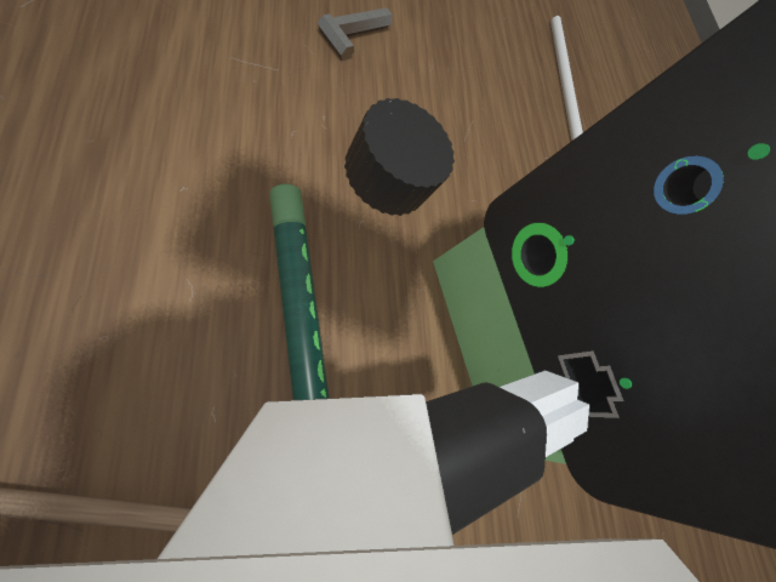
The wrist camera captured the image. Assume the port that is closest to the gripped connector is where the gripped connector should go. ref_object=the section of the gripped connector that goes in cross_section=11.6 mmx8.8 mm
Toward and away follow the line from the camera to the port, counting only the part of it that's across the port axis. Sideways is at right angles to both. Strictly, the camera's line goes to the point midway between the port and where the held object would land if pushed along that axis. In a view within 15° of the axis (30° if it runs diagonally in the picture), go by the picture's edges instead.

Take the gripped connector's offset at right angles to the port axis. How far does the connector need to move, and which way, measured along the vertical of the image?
1.1 mm toward the top

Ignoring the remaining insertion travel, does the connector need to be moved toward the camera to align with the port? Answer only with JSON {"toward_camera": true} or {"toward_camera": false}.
{"toward_camera": false}

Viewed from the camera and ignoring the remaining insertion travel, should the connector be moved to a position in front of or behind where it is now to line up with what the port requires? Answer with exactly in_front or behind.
behind

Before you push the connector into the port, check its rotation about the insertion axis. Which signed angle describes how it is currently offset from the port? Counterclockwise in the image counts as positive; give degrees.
-25°

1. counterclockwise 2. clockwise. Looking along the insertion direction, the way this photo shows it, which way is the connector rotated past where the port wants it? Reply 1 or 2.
2

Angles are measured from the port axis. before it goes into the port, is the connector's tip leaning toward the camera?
no

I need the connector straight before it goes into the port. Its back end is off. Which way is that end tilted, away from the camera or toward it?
Toward the camera.
